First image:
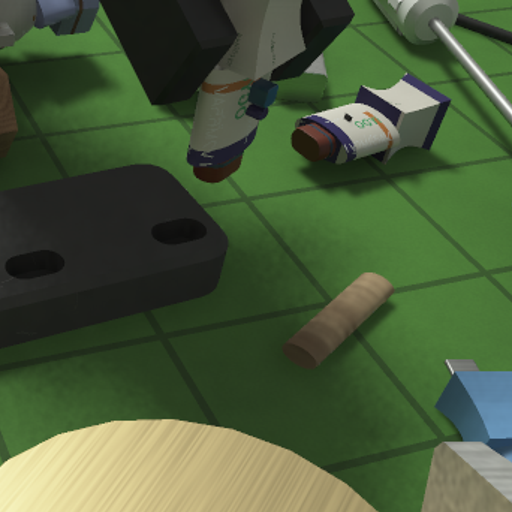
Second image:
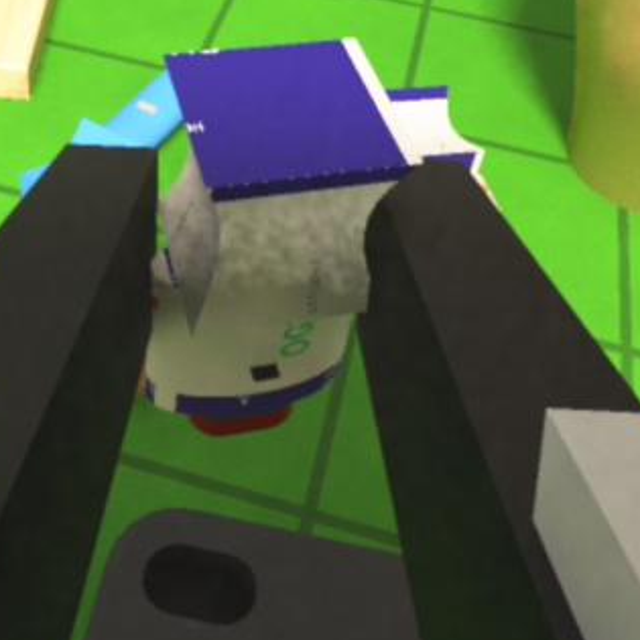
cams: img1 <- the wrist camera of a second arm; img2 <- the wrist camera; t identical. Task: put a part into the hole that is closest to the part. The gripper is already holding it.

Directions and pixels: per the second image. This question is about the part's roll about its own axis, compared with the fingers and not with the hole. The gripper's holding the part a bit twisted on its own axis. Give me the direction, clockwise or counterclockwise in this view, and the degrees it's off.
Counterclockwise, 17°
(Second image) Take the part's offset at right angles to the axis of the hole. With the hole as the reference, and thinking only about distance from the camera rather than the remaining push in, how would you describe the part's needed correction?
Closer to the camera
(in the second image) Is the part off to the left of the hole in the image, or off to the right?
It's off to the right.
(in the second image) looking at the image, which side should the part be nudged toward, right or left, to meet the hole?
left
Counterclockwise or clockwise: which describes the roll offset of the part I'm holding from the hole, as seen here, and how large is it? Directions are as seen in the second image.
Counterclockwise, 25°.
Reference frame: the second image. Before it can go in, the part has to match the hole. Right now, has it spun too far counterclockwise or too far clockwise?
counterclockwise
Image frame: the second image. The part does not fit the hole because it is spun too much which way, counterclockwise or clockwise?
counterclockwise
